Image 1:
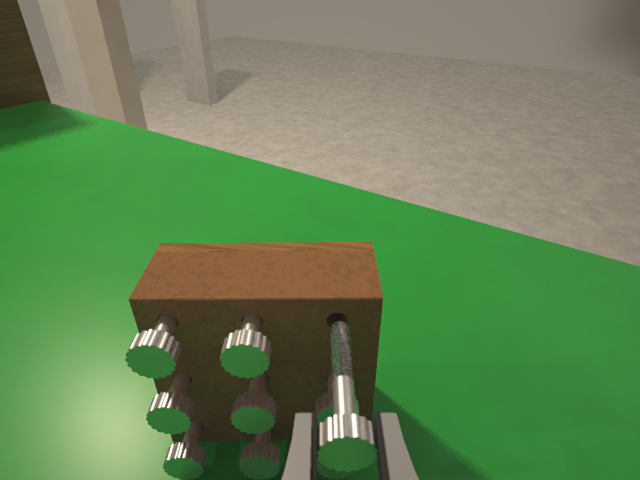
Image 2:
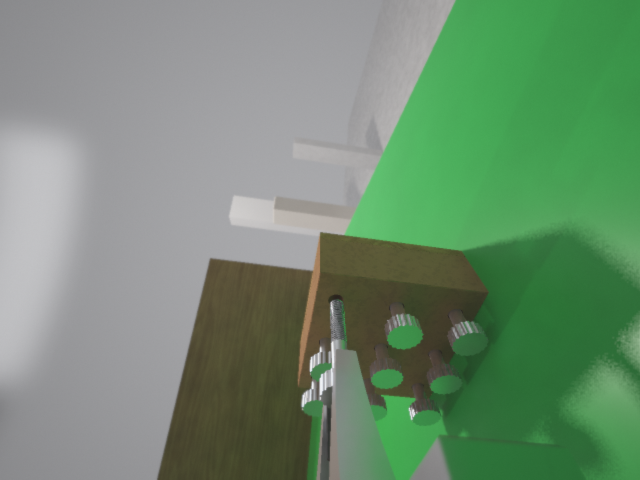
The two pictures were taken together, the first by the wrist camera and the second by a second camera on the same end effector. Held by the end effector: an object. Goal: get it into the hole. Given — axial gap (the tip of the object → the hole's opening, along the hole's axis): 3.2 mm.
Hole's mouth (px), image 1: [336, 320]
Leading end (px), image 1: [339, 327]
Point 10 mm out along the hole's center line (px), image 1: [338, 343]
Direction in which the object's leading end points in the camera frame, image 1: [0.00, -0.53, 0.85]
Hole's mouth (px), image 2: [335, 300]
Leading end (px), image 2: [336, 304]
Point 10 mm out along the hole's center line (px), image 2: [336, 317]
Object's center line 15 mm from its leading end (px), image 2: [338, 331]
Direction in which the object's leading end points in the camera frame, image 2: [0.00, -0.53, 0.85]
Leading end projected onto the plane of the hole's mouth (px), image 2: [336, 299]
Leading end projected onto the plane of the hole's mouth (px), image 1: [339, 320]
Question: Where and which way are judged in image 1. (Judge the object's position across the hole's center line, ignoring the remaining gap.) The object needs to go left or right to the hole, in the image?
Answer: Left
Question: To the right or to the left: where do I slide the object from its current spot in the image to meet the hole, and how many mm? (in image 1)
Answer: To the left, 0.8 mm
